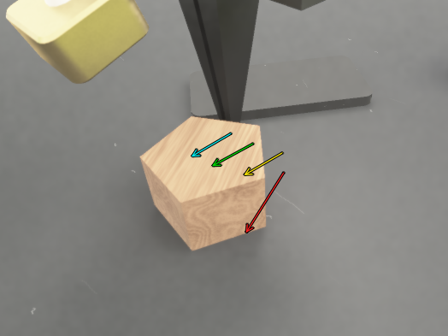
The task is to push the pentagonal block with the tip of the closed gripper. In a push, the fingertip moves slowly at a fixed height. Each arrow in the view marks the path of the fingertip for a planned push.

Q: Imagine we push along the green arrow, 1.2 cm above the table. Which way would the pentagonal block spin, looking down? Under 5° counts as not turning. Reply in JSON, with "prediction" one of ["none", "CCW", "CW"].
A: {"prediction": "CCW"}
